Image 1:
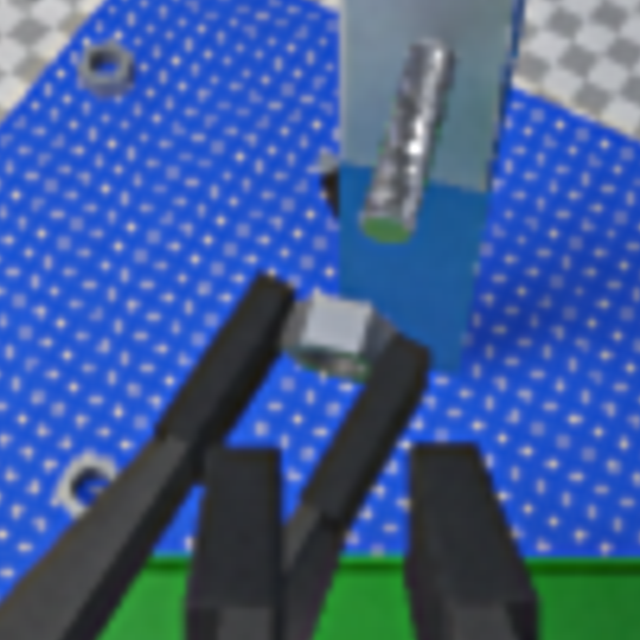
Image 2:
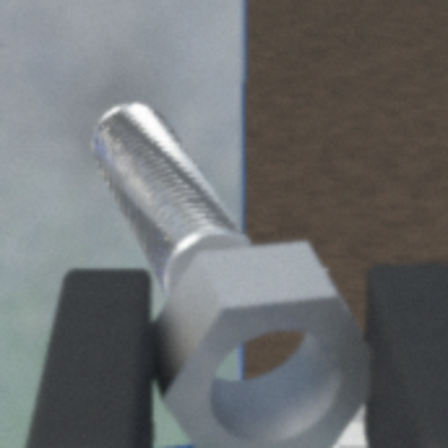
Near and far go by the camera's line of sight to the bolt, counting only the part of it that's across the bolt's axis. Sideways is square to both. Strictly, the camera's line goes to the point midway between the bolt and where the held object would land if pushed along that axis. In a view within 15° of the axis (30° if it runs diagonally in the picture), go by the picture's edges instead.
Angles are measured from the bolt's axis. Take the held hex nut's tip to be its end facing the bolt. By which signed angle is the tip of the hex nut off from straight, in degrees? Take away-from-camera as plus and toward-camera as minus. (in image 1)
-7.7°
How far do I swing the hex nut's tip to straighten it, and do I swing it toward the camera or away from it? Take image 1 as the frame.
7.7°, away from the camera
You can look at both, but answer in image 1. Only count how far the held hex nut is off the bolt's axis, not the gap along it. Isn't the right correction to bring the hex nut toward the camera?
No
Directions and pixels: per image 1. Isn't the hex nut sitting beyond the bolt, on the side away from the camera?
No
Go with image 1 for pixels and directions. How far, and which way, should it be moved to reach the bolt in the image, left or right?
3.3 mm right
